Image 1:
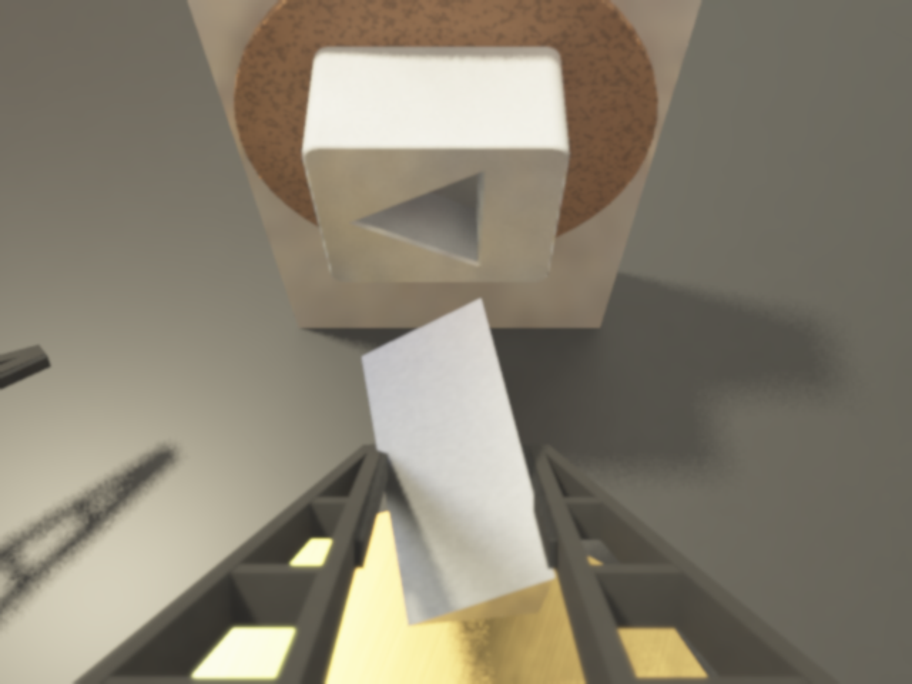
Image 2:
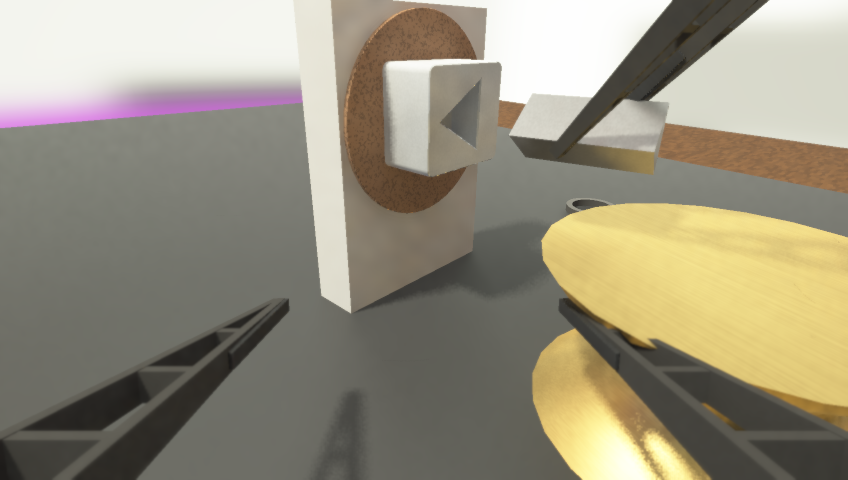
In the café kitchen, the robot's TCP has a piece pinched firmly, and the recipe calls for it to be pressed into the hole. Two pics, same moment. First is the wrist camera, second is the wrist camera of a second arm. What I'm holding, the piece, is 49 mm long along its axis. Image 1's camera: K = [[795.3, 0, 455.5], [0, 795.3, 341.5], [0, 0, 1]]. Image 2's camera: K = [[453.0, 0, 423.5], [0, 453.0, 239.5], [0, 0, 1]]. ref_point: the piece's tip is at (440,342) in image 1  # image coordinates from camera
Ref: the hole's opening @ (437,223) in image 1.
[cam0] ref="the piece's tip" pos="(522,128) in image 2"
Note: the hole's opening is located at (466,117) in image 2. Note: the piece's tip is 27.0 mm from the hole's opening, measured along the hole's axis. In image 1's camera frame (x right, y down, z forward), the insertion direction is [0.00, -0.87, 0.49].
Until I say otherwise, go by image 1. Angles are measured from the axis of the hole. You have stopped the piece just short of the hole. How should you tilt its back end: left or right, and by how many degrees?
Left, 12°
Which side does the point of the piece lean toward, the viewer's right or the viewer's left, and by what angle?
The viewer's left, 12°
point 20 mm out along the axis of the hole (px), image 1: (436,306)
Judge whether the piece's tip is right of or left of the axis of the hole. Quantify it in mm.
right, 0.8 mm
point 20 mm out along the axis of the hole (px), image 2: (506,123)
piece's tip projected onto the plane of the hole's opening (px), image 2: (467,120)
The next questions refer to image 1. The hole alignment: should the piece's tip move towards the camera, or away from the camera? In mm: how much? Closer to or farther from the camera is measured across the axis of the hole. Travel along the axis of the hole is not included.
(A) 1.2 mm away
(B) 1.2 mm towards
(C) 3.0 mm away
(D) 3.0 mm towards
B
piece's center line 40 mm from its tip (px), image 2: (631,140)
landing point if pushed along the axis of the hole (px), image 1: (441,226)
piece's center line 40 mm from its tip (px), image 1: (487,551)
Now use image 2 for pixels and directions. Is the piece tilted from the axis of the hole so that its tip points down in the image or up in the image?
down
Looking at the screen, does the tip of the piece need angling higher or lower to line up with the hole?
Higher
